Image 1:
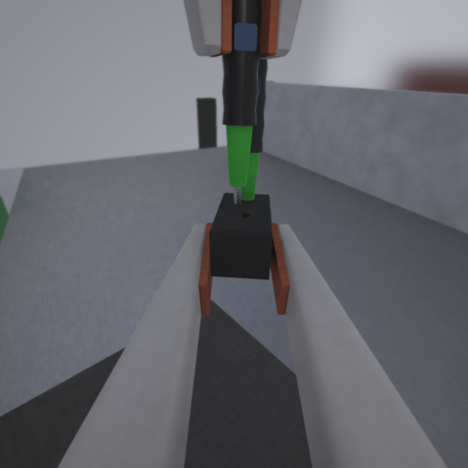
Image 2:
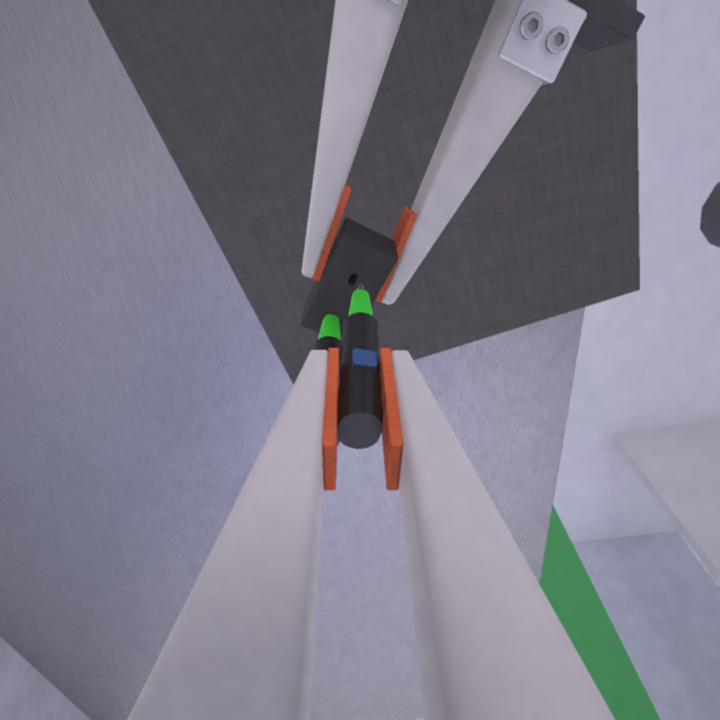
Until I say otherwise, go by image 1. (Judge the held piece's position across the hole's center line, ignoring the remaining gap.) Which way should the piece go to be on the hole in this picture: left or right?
right
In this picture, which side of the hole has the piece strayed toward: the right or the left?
It has strayed toward the left.
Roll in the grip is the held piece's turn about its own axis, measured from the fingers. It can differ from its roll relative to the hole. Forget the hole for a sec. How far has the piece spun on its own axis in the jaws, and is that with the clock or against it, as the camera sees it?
10.1 degrees with the clock
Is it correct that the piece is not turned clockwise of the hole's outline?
Yes
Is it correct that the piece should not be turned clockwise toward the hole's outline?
No
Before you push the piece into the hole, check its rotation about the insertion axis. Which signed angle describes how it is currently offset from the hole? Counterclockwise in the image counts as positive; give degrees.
+14.9°
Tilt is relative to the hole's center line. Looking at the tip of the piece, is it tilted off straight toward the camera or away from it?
Toward
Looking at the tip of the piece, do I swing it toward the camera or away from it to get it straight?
Away
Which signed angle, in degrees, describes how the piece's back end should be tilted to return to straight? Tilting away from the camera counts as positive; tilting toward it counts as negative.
-1.6°
